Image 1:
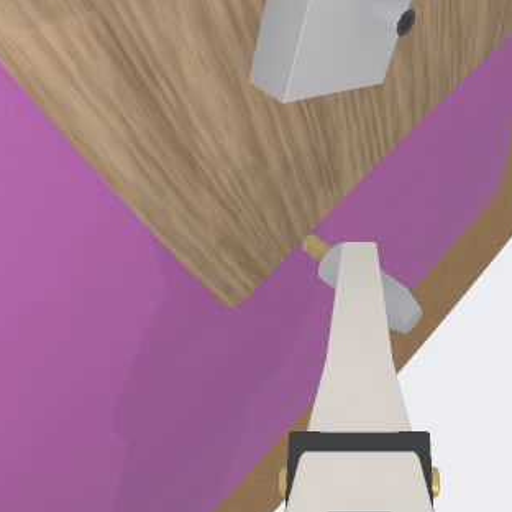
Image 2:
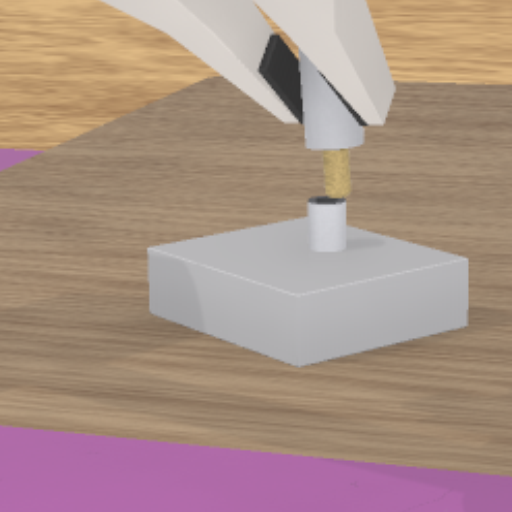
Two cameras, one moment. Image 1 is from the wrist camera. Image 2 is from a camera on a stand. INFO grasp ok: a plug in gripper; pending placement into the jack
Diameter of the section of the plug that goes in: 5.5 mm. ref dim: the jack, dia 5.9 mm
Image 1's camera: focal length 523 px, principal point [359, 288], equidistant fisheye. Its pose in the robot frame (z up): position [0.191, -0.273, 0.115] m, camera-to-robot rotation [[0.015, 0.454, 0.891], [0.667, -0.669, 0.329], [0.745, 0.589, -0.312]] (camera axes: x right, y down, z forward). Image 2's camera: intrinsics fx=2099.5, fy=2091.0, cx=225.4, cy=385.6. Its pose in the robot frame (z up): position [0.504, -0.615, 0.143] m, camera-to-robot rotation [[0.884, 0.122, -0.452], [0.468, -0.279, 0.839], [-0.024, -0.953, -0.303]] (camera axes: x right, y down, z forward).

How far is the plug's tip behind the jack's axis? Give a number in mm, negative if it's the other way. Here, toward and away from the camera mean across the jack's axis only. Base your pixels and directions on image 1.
-11.2
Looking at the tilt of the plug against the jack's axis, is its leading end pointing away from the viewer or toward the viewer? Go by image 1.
Away
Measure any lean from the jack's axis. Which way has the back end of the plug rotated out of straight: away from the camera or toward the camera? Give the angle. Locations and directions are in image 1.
Toward the camera, 3°
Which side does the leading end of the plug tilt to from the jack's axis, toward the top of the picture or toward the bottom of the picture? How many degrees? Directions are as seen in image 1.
2° down
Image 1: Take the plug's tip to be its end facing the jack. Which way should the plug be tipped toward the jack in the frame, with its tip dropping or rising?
rising
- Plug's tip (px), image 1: [306, 240]
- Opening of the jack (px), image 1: [406, 22]
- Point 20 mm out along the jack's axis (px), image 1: [457, 48]
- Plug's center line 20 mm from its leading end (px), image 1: [356, 278]
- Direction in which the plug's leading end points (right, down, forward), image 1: [-0.74, -0.56, 0.37]
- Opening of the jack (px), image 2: [326, 200]
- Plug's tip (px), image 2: [338, 196]
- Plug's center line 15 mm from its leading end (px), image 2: [333, 125]
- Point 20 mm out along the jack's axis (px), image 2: [326, 119]
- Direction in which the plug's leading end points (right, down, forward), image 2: [0.09, 0.96, 0.28]
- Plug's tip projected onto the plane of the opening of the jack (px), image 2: [339, 276]
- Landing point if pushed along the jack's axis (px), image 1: [267, 209]
